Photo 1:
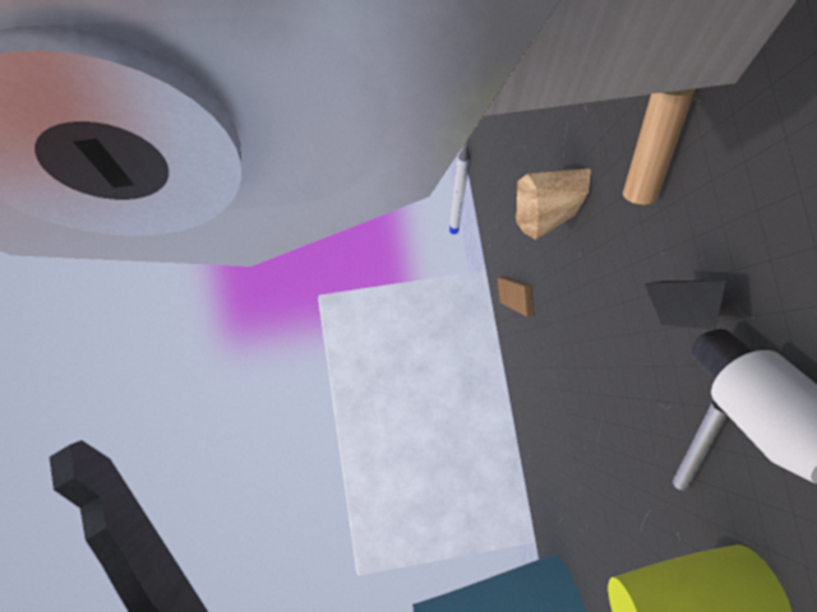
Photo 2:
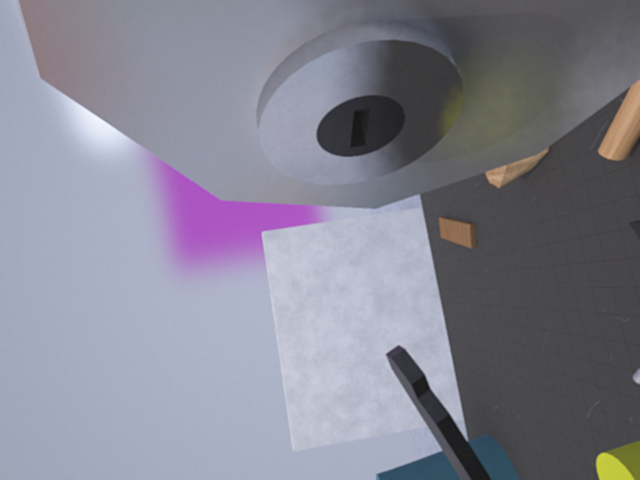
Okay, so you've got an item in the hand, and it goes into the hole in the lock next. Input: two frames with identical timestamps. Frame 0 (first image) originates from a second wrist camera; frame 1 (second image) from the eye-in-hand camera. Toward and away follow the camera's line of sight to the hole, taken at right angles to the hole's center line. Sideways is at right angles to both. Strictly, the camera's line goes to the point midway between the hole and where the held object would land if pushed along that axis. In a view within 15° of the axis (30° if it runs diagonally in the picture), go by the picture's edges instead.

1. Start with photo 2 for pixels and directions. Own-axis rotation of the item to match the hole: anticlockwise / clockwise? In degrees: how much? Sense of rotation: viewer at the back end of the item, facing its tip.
0 degrees
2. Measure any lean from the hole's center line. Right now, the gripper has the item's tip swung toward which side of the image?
Left
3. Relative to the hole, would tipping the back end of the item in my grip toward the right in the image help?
No
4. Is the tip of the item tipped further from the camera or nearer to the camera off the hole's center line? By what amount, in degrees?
nearer, 28 degrees
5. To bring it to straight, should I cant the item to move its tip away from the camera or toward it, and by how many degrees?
Tip away from the camera, 28°
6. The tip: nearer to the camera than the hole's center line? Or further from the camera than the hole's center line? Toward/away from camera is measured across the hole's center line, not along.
further
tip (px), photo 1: [65, 447]
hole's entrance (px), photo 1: [105, 164]
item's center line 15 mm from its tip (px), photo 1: [149, 577]
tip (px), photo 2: [395, 351]
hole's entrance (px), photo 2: [360, 129]
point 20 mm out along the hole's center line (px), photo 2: [391, 248]
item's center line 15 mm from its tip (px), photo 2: [458, 453]
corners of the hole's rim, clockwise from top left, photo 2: [353, 110], [372, 108], [366, 145], [350, 147]
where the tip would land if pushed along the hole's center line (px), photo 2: [344, 139]
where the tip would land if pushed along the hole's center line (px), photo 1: [95, 178]
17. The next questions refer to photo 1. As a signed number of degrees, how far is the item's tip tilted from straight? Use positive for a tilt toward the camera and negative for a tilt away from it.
+6°
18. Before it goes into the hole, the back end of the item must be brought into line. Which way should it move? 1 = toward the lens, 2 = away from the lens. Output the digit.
1
